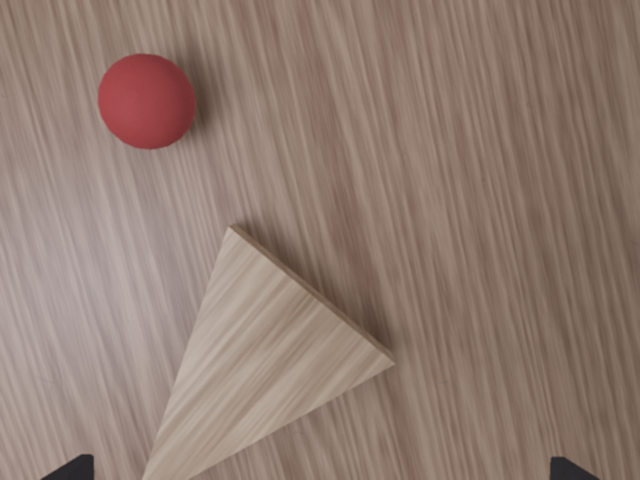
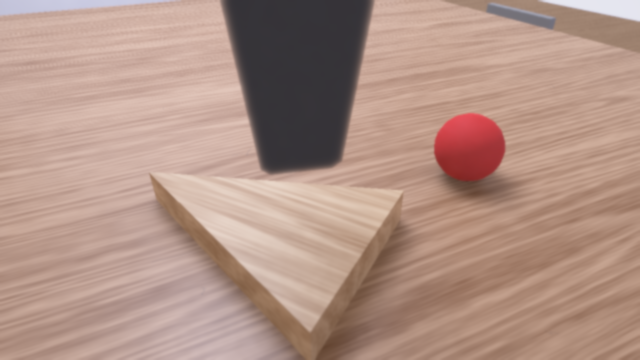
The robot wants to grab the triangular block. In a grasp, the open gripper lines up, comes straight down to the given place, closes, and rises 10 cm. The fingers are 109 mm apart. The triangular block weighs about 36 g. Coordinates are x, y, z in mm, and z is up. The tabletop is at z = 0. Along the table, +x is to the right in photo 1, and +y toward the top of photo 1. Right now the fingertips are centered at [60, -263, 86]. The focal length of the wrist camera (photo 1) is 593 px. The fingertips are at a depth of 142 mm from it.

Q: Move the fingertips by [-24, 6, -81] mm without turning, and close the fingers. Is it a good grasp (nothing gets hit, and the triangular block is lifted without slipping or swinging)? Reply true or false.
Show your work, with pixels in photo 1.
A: Open fingertips: [113, 351] and [404, 352]
Their height above the table: 5 mm
Way in: clear.
The fingers overlap it by 10 mm from their tips.
Width at the pads: 77 mm
Once gripped, the pads press on it about 10° from head-on.
Weight: about 36 g
Center of mass: [253, 362], 15 mm horizontally from the middle of where it's gripped
The pads can hold that.
Answer: true
